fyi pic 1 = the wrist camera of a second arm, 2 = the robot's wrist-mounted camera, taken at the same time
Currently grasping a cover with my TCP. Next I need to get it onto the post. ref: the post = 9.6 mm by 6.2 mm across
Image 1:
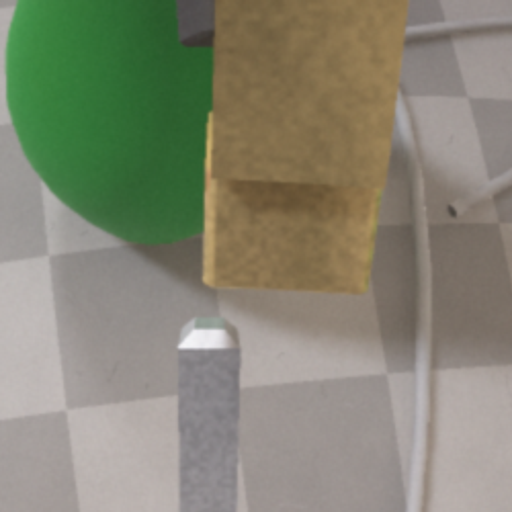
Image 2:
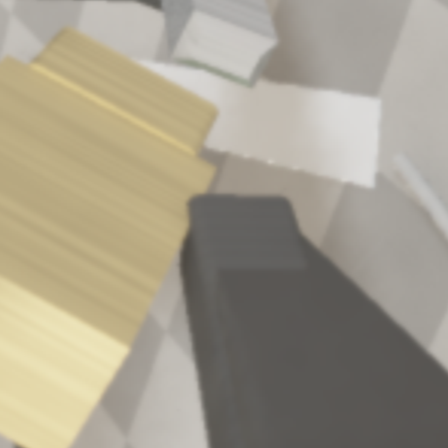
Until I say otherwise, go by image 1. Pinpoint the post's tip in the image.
(209, 323)

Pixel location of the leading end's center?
(281, 248)

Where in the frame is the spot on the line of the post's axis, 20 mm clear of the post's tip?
(210, 132)

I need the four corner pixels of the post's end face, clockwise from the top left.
(195, 317), (223, 317), (224, 330), (194, 329)

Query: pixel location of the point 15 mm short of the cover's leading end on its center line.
(292, 90)

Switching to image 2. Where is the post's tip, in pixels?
(225, 57)

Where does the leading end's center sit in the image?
(115, 120)

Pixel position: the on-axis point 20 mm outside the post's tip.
(249, 162)

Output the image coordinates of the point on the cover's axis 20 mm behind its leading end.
(49, 215)

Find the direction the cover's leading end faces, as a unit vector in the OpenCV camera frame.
[0.36, -0.43, 0.83]

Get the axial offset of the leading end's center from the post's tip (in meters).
0.0092

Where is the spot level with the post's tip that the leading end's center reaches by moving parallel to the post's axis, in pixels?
(112, 74)

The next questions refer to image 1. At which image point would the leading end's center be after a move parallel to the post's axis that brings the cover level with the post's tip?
(278, 345)

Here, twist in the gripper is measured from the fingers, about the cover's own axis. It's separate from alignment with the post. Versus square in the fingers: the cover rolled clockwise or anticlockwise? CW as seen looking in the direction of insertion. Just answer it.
clockwise

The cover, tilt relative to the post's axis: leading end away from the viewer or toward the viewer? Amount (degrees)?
18.7° away

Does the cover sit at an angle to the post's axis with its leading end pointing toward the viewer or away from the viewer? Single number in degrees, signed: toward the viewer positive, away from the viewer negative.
-18.7

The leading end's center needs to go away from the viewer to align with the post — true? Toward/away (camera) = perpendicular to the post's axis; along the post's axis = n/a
yes

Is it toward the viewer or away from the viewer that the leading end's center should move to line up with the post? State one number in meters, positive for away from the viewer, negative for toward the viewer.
0.0098

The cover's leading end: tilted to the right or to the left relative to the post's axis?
left

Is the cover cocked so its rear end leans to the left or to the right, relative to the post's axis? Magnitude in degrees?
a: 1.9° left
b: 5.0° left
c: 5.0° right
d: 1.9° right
d

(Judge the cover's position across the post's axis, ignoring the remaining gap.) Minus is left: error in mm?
6.7 mm

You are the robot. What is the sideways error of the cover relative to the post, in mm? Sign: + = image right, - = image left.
+6.7 mm

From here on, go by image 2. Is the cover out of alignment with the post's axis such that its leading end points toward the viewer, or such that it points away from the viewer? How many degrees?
9.1° away

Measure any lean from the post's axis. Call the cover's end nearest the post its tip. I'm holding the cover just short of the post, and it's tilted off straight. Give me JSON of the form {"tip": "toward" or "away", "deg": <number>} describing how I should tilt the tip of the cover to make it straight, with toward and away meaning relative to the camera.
{"tip": "toward", "deg": 9.1}
